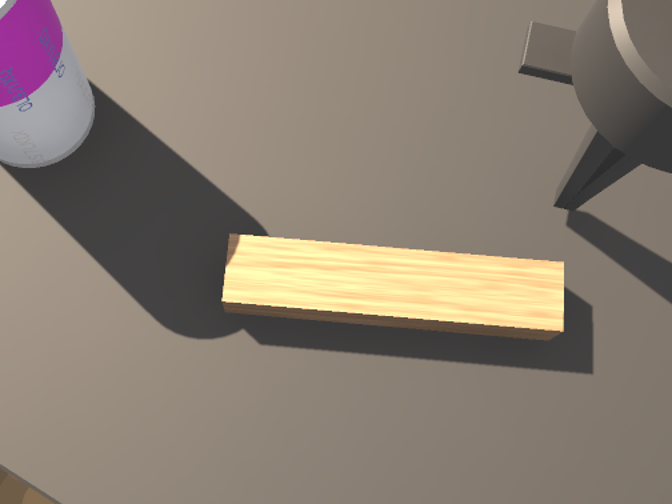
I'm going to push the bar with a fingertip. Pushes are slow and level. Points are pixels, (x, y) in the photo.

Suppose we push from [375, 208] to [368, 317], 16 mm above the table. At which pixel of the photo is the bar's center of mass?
[390, 287]

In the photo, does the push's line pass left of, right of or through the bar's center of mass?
Left of it

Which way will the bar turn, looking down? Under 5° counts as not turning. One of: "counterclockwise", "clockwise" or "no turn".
counterclockwise
